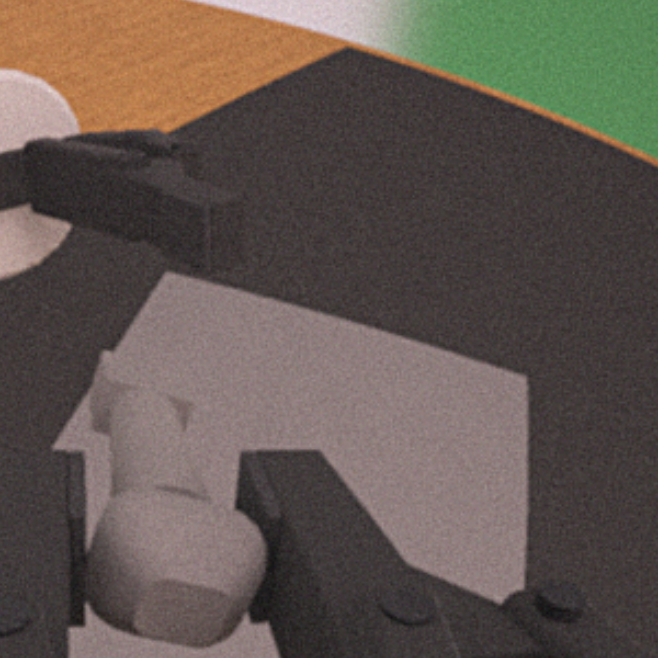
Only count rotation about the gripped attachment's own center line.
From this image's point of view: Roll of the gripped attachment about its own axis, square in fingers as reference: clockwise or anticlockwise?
clockwise
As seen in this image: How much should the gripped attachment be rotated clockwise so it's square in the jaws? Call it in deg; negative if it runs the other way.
-16
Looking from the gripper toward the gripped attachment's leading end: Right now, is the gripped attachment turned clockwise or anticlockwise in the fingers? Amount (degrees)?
clockwise, 16°
